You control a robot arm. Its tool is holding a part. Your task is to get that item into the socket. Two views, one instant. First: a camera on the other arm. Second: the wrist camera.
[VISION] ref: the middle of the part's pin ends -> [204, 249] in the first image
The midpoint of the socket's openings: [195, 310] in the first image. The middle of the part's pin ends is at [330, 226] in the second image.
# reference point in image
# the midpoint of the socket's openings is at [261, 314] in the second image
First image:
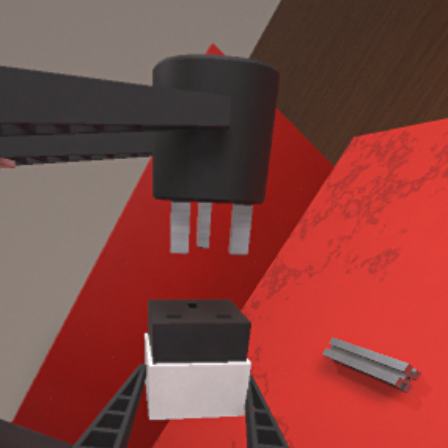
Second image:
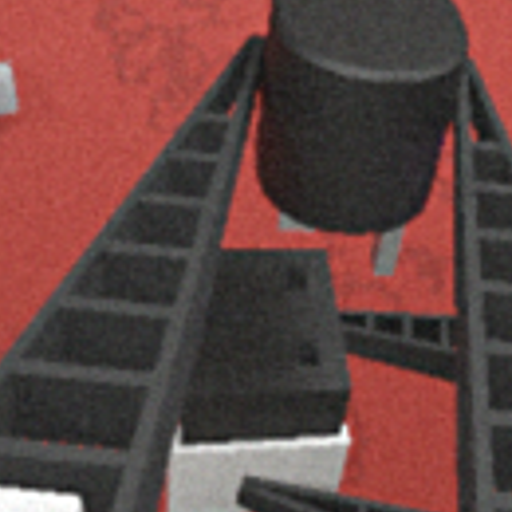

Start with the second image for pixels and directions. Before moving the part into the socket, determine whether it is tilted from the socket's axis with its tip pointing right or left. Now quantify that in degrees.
0 degrees
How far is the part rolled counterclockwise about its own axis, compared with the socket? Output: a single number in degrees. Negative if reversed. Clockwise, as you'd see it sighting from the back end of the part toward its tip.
-2
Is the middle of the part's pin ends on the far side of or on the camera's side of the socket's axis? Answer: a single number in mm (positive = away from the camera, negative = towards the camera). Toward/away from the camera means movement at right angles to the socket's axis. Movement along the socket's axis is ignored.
2.8
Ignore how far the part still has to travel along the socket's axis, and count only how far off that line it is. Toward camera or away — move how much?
2.8 mm toward the camera.
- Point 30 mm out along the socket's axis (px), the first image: [199, 240]
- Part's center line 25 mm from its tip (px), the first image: [209, 177]
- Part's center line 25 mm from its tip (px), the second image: [346, 137]
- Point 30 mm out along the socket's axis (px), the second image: [274, 221]
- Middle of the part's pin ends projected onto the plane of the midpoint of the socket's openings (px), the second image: [314, 313]
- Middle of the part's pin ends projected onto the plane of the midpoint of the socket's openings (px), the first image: [200, 318]
